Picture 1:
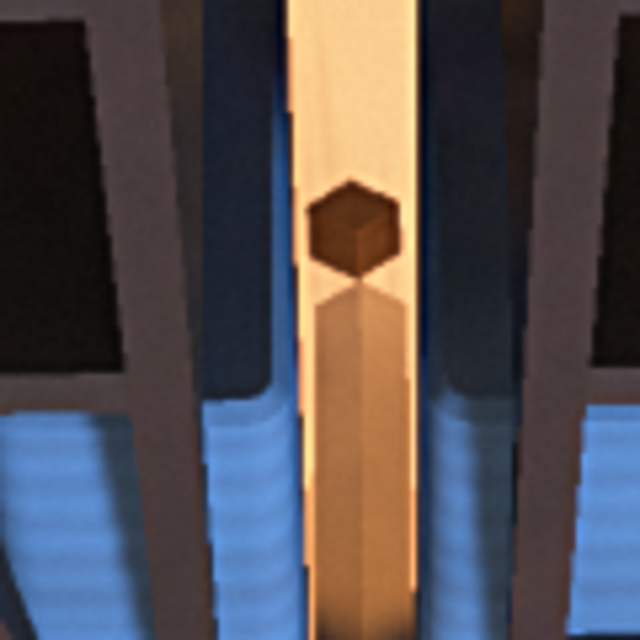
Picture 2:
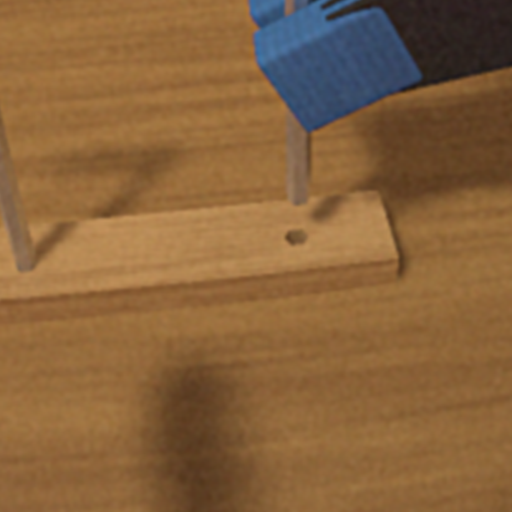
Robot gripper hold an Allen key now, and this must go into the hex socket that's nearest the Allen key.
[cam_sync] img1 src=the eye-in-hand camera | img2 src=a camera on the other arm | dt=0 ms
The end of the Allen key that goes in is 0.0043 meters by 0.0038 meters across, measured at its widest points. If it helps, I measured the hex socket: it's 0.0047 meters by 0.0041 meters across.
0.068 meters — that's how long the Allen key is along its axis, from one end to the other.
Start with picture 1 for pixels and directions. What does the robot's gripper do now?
Turn the Allen key 2° counterclockwise, as seen from its rear end. Then guide it straight in.
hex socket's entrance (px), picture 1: [353, 230]
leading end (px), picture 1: [361, 326]
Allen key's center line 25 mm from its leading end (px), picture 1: [363, 622]
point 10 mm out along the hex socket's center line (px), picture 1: [355, 331]
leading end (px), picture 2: [298, 199]
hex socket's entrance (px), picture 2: [296, 237]
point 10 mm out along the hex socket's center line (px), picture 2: [296, 199]
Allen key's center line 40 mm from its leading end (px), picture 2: [299, 17]
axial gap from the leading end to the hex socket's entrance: 10.4 mm
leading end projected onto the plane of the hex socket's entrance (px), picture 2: [298, 238]
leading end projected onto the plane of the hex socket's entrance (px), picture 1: [360, 221]
